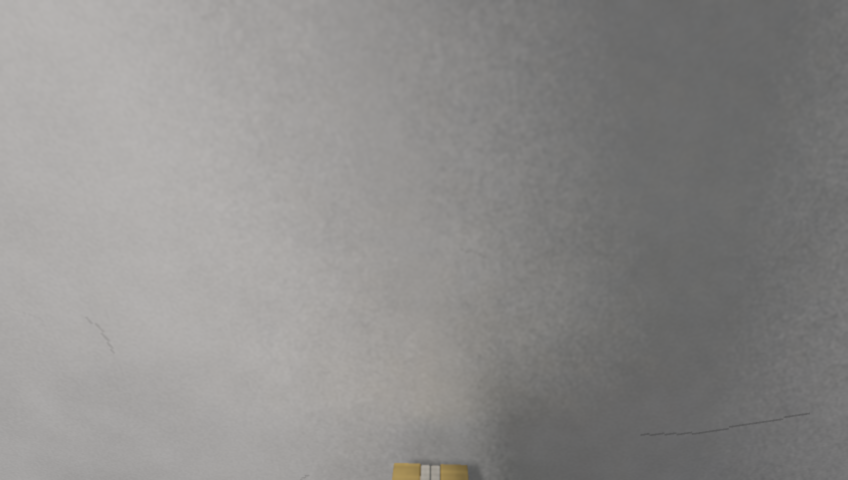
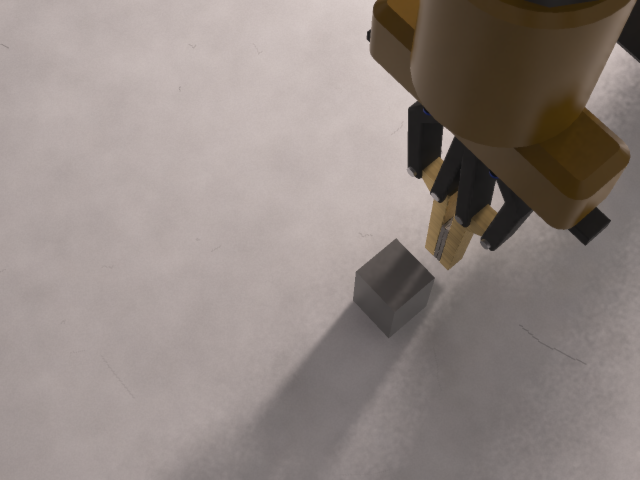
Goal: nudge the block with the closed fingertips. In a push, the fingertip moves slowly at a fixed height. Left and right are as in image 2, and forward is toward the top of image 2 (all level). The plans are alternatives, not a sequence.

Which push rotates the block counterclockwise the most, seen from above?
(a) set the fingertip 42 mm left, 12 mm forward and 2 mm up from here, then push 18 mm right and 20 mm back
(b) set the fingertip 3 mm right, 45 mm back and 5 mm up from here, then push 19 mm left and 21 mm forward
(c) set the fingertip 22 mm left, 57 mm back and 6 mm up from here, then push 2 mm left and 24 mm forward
(b)

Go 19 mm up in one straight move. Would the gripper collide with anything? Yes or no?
No
